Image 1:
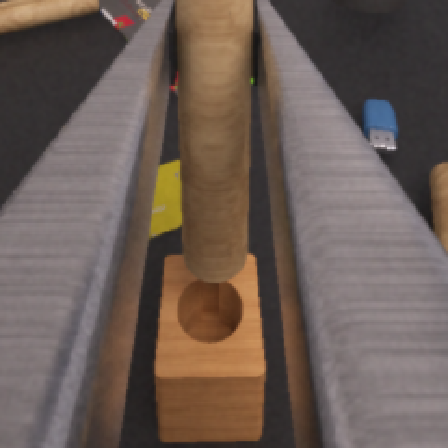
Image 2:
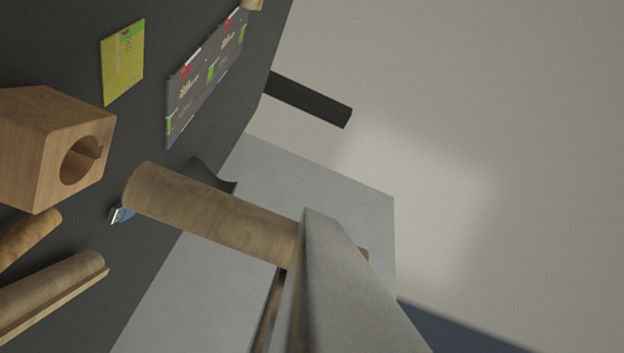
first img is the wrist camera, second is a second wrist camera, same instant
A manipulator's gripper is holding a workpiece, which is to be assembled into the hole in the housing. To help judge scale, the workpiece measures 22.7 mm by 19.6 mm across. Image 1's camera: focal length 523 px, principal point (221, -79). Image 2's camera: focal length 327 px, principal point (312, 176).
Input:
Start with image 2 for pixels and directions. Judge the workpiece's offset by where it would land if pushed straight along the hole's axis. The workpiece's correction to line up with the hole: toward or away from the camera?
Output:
Toward
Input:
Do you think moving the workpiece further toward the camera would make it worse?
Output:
No
